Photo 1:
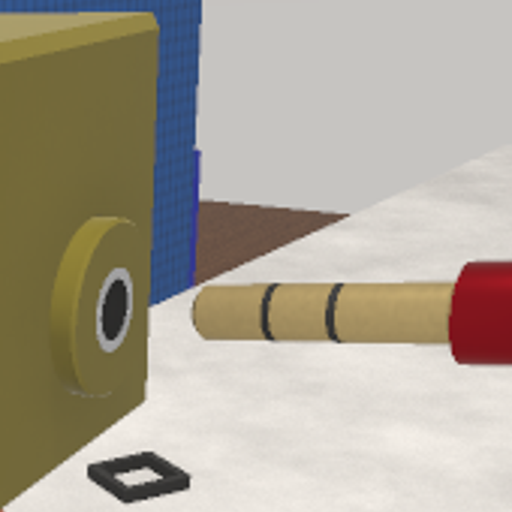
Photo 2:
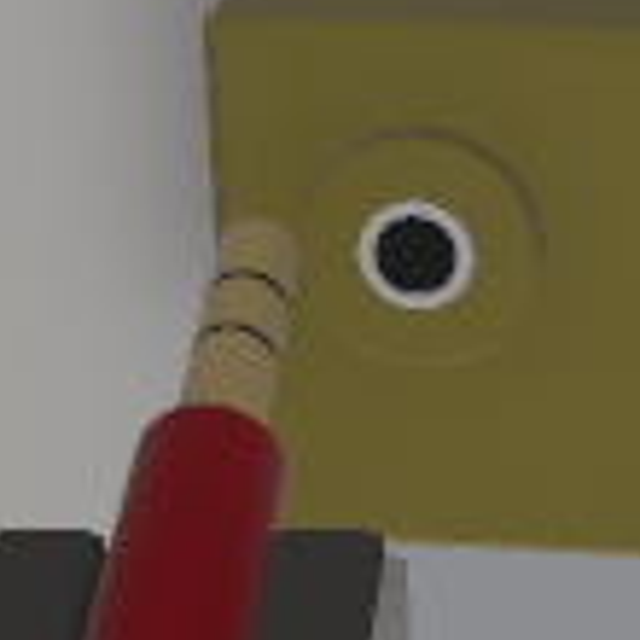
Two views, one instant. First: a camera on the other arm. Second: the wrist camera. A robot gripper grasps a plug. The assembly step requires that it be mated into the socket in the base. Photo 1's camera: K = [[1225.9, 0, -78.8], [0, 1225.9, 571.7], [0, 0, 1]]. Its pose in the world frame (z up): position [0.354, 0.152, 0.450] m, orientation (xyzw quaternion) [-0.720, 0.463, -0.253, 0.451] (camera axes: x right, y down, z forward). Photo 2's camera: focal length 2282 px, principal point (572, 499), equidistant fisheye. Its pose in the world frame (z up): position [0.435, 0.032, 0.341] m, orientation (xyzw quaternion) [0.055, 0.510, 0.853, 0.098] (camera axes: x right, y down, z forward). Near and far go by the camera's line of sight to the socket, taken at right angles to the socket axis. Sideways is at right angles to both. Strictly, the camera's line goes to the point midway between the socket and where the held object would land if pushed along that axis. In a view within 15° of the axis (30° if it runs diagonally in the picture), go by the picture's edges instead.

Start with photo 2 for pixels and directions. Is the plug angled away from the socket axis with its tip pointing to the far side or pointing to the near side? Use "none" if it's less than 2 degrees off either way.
Near side

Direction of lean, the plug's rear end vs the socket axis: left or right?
Right

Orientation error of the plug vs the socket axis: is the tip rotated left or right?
Left

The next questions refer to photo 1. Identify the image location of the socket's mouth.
(114, 309)

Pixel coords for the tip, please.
(200, 312)

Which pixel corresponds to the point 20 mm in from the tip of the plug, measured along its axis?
(369, 313)

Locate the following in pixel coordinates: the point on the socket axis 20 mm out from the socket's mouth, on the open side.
(290, 331)

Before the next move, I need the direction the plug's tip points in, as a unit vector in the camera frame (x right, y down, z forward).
[-0.76, -0.14, 0.64]

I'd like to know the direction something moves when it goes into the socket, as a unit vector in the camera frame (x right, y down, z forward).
[-0.83, -0.22, 0.51]

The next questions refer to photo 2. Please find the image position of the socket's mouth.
(415, 255)

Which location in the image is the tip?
(260, 246)

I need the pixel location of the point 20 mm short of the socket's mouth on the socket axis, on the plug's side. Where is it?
(371, 359)

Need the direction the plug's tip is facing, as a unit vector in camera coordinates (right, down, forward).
[0.00, -0.59, 0.81]

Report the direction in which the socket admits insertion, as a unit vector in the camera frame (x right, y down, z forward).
[0.10, -0.47, 0.88]

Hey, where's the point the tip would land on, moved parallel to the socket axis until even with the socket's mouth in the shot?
(275, 220)

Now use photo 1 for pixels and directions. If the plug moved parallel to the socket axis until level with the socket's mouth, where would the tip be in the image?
(155, 306)

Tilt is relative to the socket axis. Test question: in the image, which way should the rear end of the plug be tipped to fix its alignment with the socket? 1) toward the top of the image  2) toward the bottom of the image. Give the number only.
2
